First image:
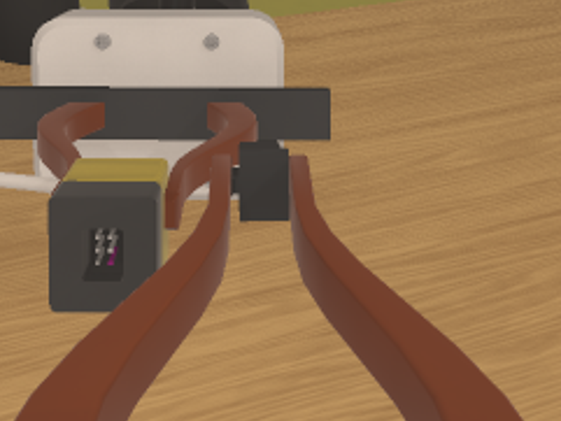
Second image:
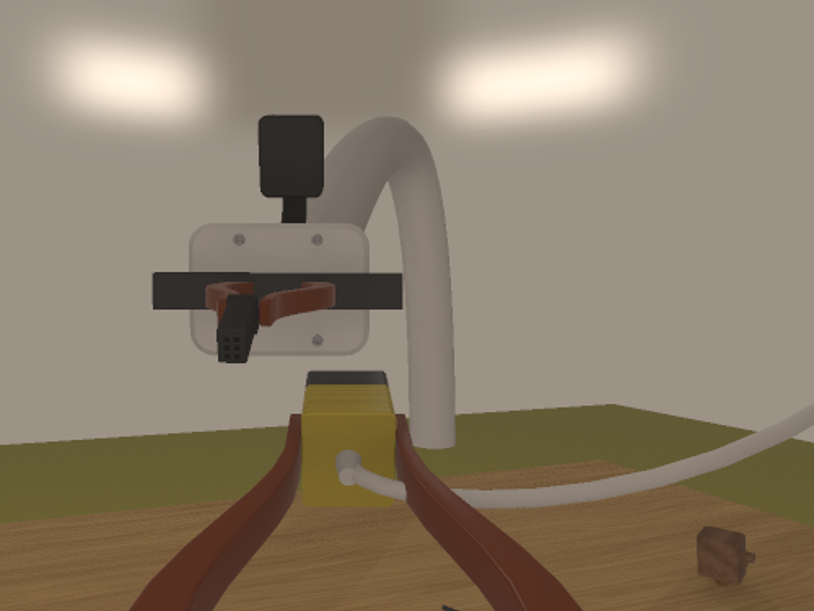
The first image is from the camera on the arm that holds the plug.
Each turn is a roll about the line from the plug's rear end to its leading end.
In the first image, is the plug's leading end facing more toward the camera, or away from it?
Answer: away
